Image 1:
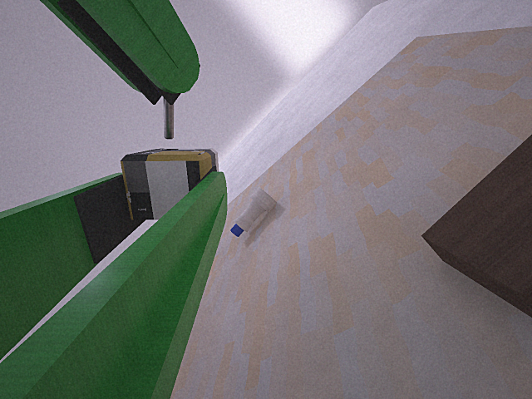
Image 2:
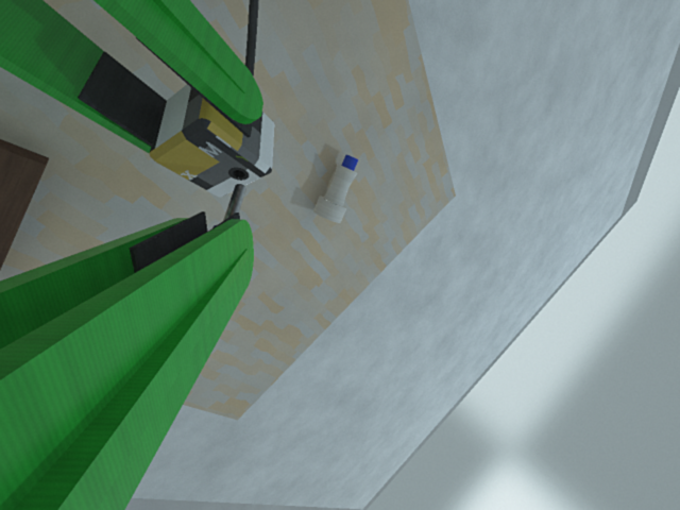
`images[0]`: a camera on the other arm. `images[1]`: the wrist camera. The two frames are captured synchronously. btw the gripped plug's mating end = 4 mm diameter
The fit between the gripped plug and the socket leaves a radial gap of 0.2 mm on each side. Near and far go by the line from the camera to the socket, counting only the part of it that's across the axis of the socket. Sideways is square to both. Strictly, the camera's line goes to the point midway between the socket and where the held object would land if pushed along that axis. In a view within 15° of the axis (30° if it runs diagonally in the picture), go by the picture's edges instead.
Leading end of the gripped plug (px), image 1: (168, 138)
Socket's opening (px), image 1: (169, 149)
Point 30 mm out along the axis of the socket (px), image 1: (160, 71)
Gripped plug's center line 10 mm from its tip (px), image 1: (168, 114)
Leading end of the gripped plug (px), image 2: (241, 186)
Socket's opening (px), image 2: (238, 174)
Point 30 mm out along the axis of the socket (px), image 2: (230, 251)
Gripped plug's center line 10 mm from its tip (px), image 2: (233, 210)
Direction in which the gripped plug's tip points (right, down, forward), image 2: [0.15, -0.91, 0.39]
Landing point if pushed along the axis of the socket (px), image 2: (242, 175)
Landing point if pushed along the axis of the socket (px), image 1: (170, 149)

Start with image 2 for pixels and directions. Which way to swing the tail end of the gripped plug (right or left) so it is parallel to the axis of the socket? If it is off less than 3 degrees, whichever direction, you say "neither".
Right

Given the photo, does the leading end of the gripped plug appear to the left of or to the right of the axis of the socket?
Right

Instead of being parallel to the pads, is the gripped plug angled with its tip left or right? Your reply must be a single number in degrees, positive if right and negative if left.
7

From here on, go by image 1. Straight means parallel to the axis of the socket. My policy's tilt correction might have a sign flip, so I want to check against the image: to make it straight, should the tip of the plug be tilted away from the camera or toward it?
The tip should be tilted toward the camera.

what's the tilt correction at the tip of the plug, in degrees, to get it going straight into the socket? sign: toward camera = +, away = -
+9°
